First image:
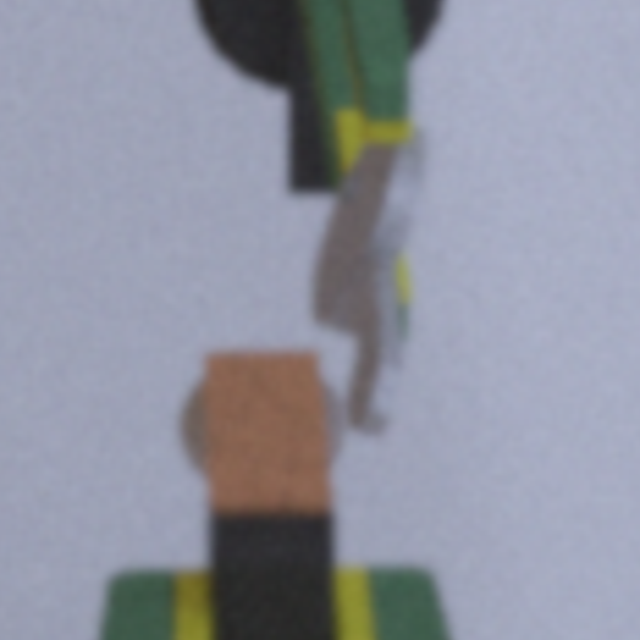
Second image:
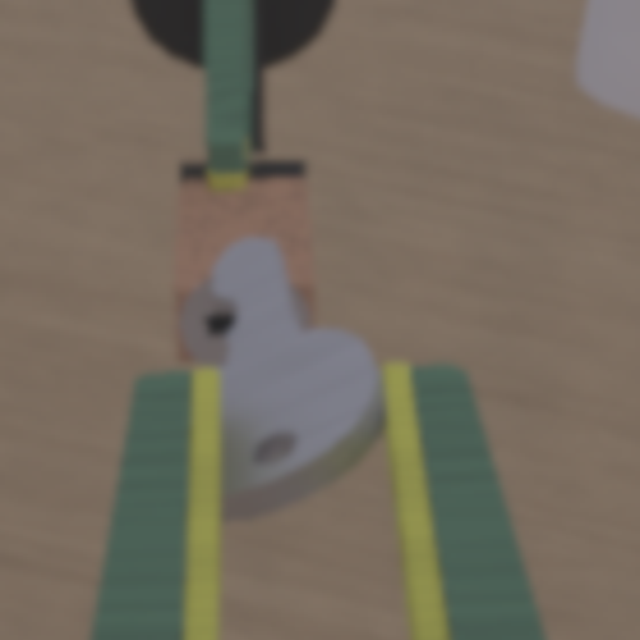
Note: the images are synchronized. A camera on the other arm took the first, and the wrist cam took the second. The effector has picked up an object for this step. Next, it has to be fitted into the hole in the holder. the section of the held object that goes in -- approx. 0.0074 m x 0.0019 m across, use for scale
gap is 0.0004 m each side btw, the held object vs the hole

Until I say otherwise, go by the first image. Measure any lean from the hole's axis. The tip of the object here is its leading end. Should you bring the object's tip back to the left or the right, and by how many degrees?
The right, 3°
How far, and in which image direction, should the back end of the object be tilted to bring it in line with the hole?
3° to the left
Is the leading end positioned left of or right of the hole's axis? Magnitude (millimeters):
9.0 mm right
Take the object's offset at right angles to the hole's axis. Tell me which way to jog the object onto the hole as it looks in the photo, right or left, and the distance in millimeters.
Left, 9.0 millimeters
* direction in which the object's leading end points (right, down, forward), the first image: [-0.06, 0.44, -0.89]
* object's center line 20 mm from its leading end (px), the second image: [262, 353]
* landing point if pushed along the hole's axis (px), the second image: [242, 247]
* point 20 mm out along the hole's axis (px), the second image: [247, 443]
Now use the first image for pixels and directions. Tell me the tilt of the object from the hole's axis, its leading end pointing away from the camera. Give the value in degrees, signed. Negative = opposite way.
+5
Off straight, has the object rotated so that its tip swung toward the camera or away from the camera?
Away from the camera
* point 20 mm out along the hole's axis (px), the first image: [256, 309]
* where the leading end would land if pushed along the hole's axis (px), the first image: [375, 426]
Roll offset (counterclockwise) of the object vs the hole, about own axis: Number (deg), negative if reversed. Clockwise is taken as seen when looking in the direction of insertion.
+23
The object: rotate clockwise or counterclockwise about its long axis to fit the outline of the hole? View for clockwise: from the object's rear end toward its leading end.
clockwise
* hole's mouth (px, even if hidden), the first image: [262, 427]
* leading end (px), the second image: [242, 249]
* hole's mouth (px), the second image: [245, 324]
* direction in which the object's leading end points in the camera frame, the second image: [-0.09, -0.29, 0.95]
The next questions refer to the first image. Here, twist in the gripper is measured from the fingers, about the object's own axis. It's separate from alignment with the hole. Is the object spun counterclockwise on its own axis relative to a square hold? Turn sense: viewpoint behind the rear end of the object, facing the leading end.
yes
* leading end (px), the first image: [375, 424]
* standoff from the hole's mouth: 0.3 mm
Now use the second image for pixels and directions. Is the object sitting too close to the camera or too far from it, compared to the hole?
Too close
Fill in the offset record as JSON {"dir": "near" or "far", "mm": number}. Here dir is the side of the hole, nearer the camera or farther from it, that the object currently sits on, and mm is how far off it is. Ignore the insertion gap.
{"dir": "near", "mm": 9.0}
